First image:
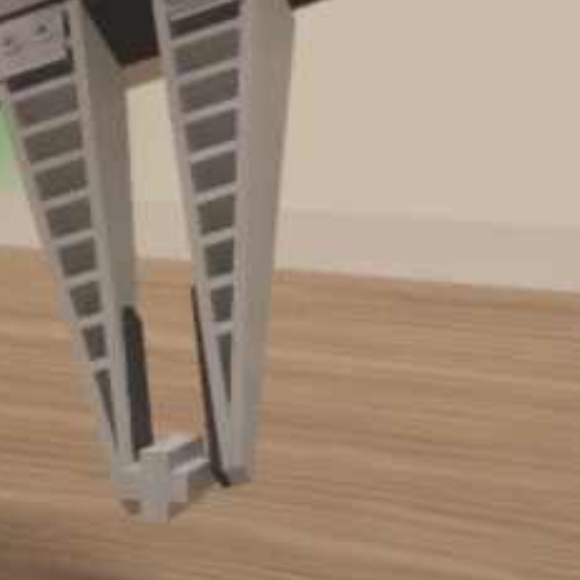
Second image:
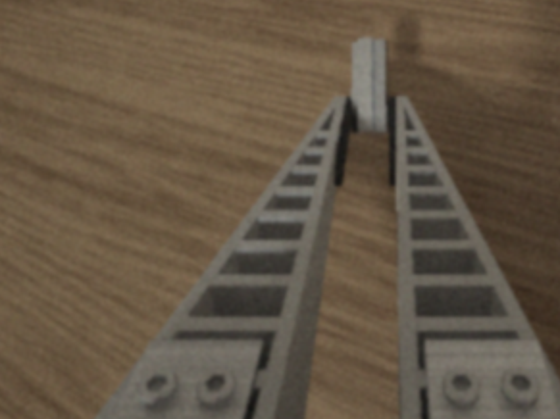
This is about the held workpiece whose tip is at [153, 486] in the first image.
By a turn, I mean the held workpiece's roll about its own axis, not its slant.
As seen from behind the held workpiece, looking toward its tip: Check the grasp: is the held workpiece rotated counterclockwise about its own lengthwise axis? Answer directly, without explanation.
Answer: Yes
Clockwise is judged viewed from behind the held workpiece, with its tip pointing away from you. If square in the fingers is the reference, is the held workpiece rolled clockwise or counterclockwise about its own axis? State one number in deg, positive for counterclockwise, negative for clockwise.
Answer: 17
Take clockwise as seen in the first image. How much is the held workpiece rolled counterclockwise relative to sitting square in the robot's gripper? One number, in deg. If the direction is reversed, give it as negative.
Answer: -17
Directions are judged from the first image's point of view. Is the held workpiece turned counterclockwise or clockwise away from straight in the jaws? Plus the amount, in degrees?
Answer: Clockwise, 17°
